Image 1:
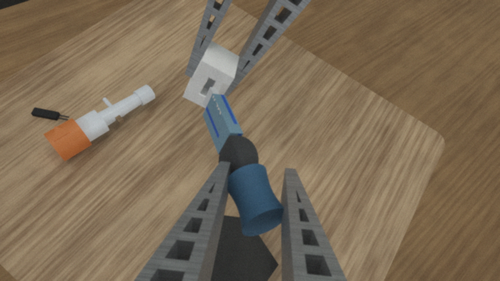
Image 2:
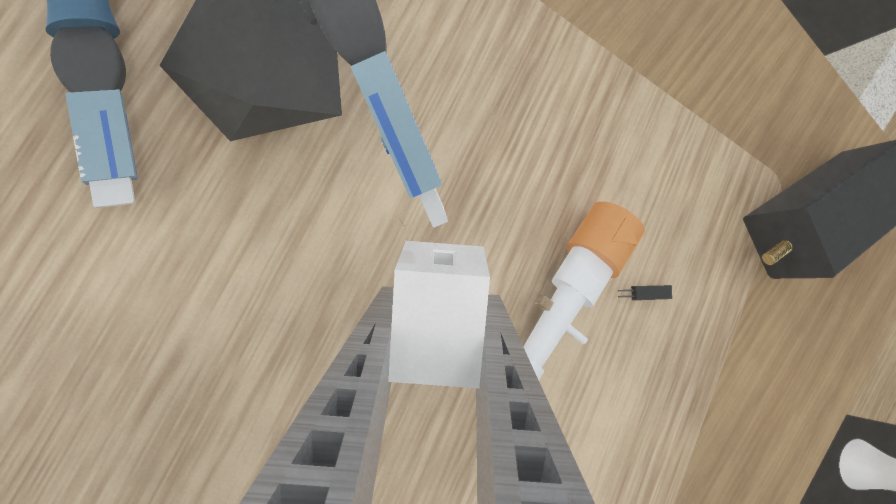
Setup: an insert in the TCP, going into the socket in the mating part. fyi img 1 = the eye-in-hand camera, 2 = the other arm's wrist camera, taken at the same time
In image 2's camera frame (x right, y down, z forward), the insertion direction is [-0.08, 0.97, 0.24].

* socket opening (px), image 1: (207, 87)
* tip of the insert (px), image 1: (209, 95)
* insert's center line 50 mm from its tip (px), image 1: (242, 170)
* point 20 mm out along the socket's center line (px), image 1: (200, 110)
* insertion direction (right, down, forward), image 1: [0.09, -0.67, 0.74]
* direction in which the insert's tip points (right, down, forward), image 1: [-0.36, -0.73, 0.58]
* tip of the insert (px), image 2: (439, 218)
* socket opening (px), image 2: (443, 257)
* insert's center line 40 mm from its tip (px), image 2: (357, 31)
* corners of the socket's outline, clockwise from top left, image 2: (434, 250), (453, 251), (453, 264), (433, 263)
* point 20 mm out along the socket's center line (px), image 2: (450, 165)
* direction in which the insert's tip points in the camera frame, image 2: [0.39, 0.87, 0.30]
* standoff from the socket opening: 9.0 mm
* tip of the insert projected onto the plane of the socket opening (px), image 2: (436, 259)
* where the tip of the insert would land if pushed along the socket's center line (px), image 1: (212, 85)
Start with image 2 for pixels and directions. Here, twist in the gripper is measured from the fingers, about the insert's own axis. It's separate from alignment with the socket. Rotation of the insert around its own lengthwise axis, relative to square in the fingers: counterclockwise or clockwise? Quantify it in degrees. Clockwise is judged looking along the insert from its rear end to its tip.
clockwise, 25 degrees
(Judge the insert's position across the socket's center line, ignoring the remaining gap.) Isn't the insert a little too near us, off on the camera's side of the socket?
Yes
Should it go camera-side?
No.
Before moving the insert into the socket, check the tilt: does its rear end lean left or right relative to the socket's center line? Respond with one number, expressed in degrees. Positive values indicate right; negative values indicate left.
-27
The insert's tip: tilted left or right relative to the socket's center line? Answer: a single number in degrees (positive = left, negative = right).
-27
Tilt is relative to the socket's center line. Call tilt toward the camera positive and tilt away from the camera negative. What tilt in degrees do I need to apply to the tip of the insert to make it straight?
+6°
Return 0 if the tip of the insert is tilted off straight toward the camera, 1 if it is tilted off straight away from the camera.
1
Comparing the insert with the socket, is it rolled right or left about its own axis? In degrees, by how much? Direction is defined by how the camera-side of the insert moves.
right, 5 degrees
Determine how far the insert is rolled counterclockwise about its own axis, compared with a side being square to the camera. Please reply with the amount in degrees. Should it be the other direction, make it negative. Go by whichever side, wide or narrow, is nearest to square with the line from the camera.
-2
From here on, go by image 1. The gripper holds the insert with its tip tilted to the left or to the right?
The tip is tilted to the left.
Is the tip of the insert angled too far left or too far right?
Too far left
